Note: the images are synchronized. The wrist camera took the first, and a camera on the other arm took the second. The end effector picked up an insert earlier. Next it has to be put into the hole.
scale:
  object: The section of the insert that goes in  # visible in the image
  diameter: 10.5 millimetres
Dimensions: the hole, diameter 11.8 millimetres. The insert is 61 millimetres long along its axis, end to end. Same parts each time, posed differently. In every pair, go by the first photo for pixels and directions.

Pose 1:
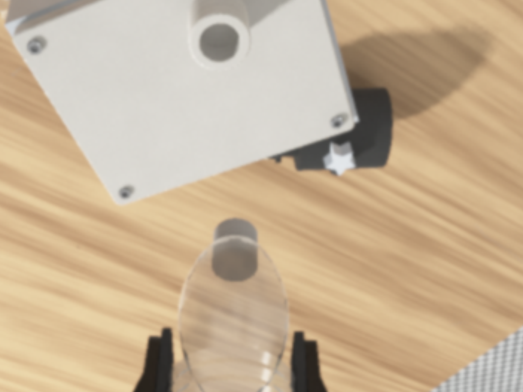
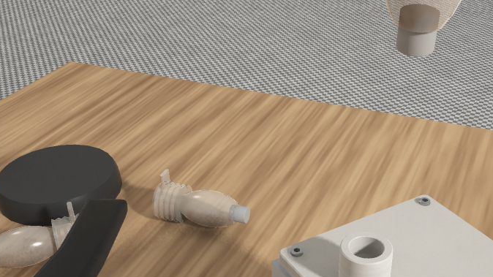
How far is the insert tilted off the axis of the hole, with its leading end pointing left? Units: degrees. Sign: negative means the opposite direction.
-4.9
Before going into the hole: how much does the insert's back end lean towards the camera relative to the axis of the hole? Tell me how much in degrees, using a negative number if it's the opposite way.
0.5
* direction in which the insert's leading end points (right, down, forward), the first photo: [0.03, -0.77, 0.64]
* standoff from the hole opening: 68 mm

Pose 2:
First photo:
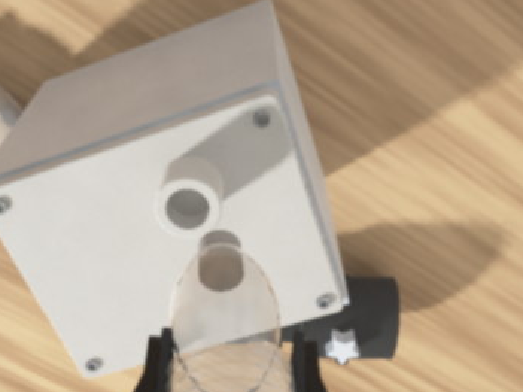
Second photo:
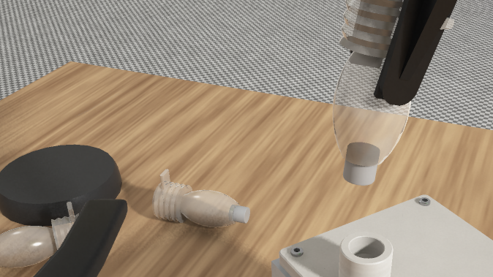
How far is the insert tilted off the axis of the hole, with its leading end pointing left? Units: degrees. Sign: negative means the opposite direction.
5.2
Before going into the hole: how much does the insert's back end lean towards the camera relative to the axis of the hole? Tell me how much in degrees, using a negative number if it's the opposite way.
-7.0
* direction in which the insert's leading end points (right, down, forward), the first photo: [-0.05, -0.68, 0.73]
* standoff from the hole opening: 22 mm

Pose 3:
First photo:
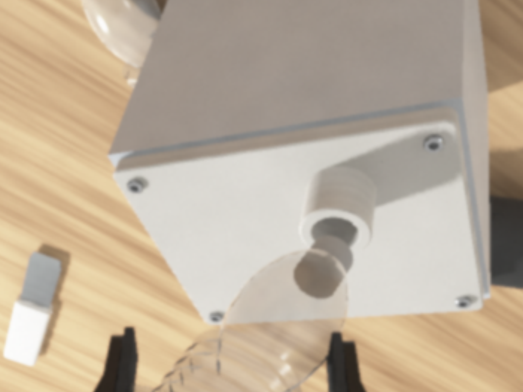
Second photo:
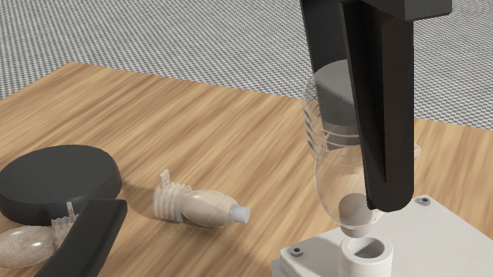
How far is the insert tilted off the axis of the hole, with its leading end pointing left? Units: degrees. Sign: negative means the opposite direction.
-18.6
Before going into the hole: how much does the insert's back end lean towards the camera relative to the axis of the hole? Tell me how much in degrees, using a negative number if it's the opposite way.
10.4
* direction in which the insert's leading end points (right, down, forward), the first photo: [0.49, -0.62, 0.60]
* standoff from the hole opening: 10 mm
